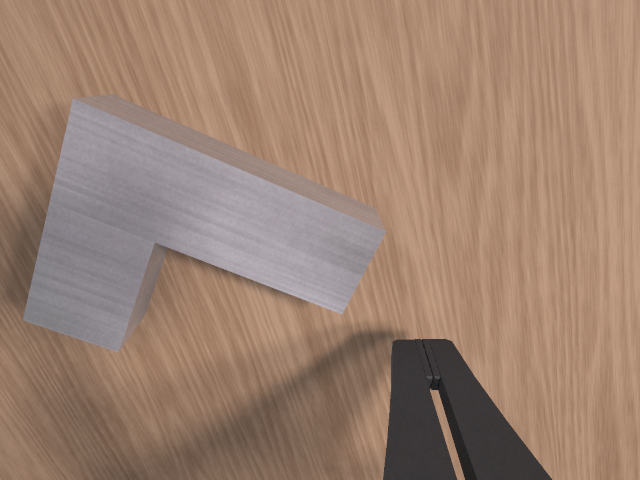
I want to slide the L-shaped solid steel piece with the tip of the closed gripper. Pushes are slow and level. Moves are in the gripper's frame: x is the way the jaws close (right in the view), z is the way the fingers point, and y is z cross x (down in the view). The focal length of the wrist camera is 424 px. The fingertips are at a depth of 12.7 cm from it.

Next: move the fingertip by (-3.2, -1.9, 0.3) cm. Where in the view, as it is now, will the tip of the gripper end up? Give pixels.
(313, 288)

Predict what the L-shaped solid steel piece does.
It slides along with almost no turn.
